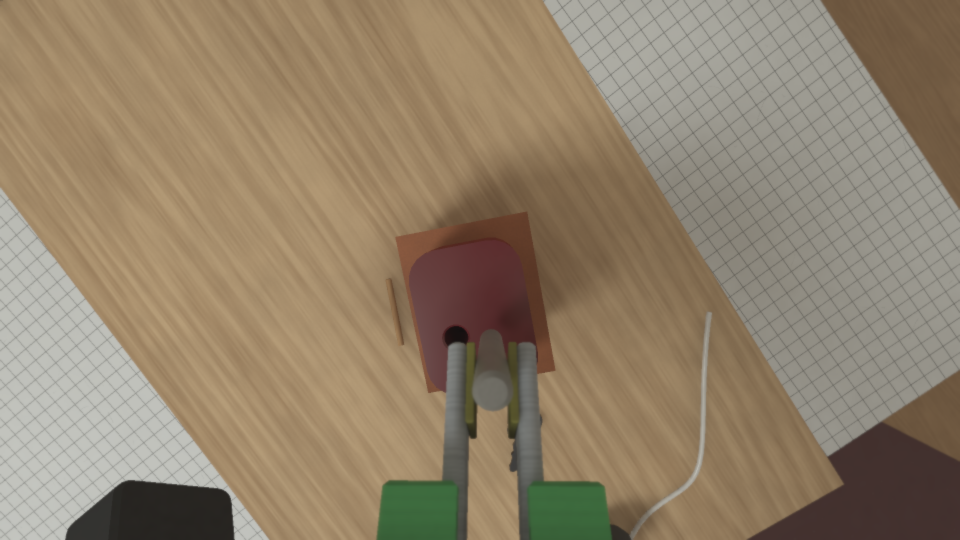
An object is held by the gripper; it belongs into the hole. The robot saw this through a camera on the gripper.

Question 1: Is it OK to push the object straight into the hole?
Not yet. Swing the object's back end 8° away from the camera, pivoting on its tip. Move the object 13.5 mm left and 4.1 mm away from the camera. Then guide it straight in.
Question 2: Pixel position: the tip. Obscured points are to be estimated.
(491, 339)
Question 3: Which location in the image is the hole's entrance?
(456, 338)
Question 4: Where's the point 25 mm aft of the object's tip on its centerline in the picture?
(491, 350)
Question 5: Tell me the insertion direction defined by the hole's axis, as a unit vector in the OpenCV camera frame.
[0.03, -0.11, 0.99]
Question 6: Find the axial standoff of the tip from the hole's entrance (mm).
9.2
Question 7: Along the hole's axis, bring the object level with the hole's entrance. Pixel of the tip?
(491, 333)
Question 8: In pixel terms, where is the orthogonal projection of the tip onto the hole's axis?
(454, 344)
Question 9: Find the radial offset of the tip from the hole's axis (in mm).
14.1
